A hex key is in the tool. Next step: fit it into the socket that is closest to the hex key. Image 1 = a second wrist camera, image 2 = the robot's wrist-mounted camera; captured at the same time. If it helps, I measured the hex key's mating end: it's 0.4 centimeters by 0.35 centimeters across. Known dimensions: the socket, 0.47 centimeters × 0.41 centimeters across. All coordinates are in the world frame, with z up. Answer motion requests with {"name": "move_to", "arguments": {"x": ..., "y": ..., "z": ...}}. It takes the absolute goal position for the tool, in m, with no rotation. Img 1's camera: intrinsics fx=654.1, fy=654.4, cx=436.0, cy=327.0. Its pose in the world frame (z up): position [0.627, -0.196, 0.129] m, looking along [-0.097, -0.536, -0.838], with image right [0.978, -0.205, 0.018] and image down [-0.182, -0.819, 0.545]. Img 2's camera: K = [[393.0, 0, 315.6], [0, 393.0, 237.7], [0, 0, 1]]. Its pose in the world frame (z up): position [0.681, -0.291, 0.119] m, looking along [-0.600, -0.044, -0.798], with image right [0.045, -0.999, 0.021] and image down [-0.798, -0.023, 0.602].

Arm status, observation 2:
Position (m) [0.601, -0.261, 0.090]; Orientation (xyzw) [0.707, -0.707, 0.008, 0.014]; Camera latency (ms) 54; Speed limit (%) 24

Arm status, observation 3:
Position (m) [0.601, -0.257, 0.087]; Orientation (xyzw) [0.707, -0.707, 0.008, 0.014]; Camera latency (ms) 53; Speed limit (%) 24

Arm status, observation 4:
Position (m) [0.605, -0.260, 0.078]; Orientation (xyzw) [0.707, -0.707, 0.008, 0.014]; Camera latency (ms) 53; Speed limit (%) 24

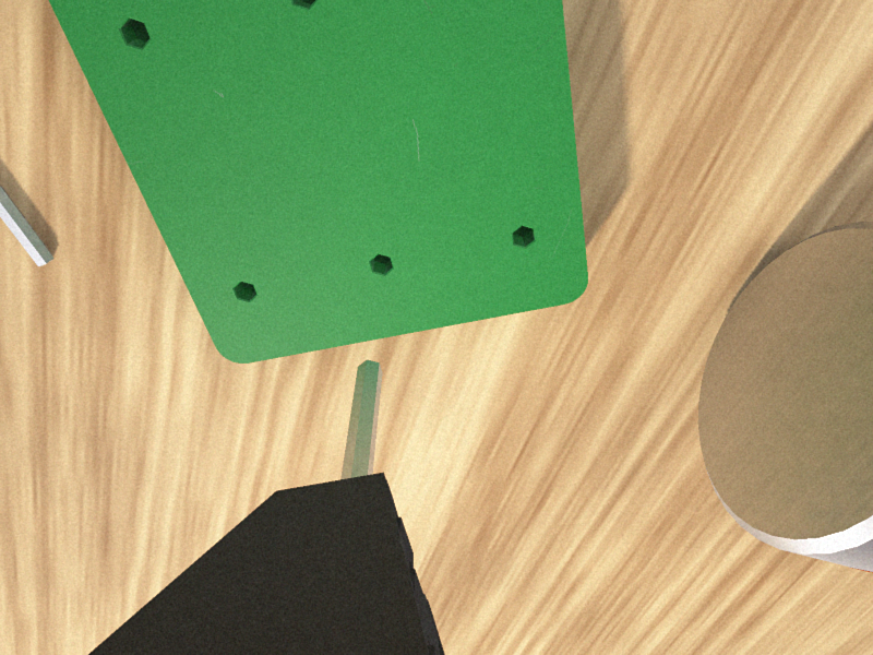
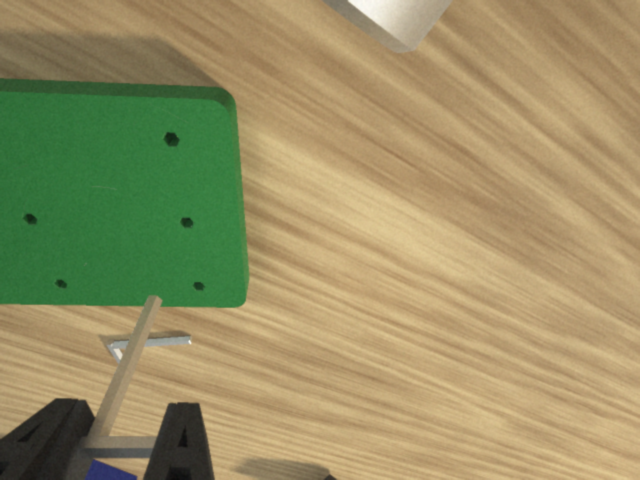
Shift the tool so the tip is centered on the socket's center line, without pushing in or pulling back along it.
{"name": "move_to", "arguments": {"x": 0.605, "y": -0.260, "z": 0.078}}
